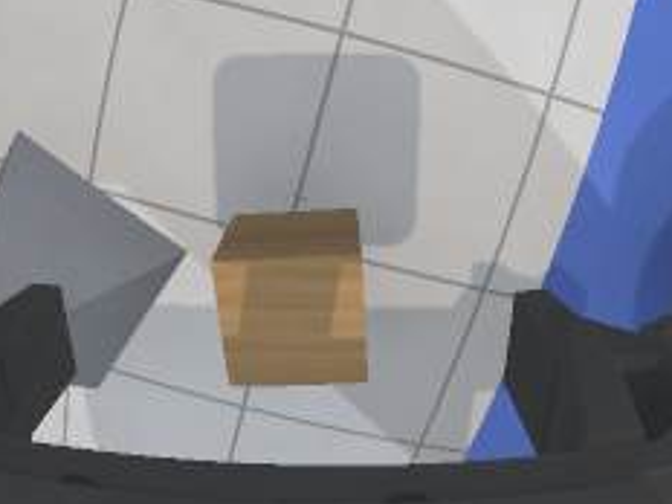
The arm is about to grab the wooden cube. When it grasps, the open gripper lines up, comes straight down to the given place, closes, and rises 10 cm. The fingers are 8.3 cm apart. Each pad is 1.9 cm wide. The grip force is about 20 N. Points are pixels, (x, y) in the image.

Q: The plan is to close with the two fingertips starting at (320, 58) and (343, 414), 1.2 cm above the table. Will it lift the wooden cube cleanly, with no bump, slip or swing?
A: Yes.
